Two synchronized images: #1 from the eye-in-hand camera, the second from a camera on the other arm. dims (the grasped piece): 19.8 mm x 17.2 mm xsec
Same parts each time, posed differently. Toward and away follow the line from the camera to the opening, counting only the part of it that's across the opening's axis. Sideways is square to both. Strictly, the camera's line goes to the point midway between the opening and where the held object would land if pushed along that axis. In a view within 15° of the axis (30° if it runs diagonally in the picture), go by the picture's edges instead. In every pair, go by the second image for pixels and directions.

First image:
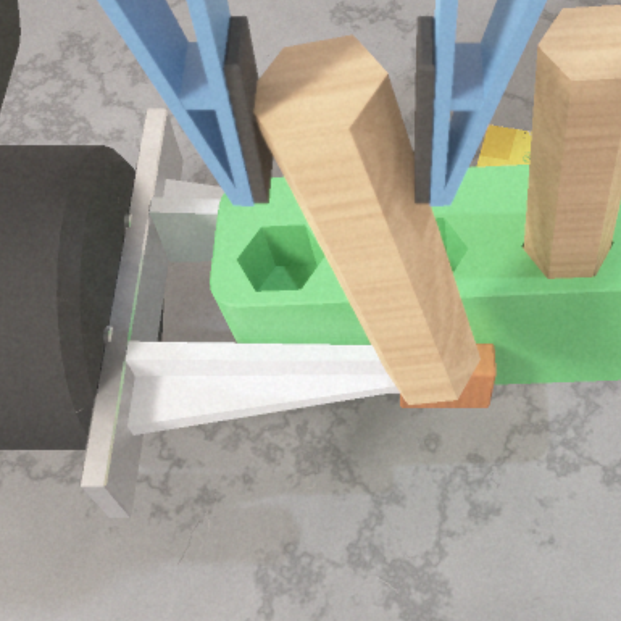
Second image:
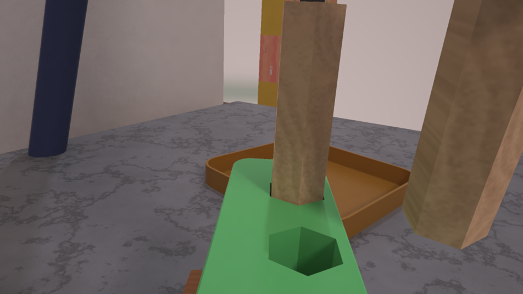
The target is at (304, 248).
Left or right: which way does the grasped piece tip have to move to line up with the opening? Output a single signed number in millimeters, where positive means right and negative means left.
-31.4

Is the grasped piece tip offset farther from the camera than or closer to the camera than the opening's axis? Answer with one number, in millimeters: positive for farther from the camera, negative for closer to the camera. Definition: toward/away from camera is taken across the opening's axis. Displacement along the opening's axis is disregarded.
13.7
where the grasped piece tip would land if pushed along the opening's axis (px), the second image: (434, 251)

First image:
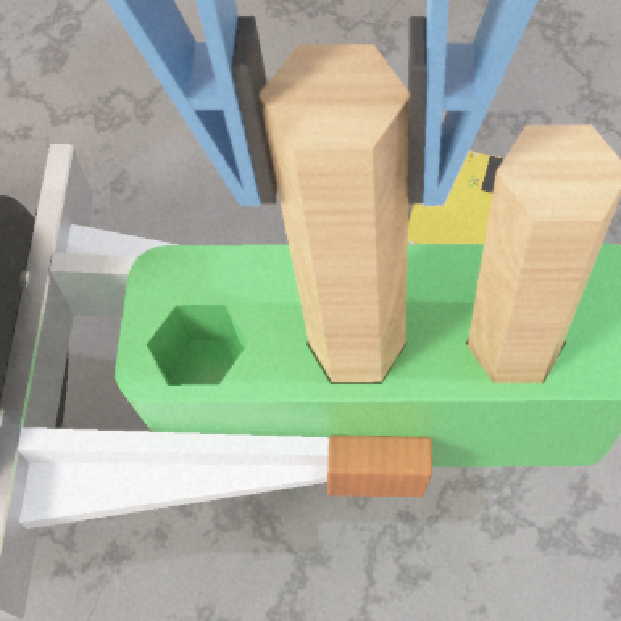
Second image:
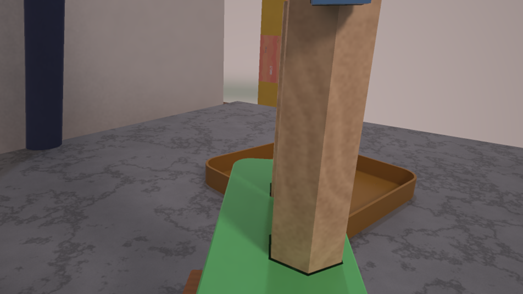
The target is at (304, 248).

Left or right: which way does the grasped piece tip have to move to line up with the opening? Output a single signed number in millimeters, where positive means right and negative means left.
-0.1

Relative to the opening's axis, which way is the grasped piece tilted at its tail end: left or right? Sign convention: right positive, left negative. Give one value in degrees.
0.0

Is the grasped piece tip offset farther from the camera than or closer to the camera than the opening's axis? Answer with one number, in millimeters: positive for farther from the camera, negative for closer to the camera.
0.1
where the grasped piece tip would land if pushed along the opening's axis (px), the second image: (304, 248)
